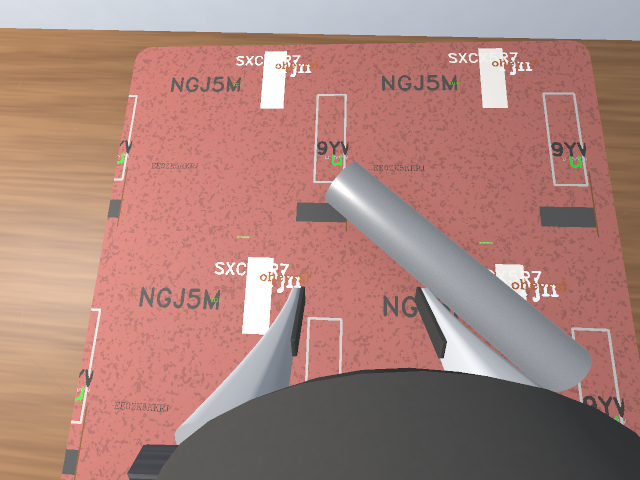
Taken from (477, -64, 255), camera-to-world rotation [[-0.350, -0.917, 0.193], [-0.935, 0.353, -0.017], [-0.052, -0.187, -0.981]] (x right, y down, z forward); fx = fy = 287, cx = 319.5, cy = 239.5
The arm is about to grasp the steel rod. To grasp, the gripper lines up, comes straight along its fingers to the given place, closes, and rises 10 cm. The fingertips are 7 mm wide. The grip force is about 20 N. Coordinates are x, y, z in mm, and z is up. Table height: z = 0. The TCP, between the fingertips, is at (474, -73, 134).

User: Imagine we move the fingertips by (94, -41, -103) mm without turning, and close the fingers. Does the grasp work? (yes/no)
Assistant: no
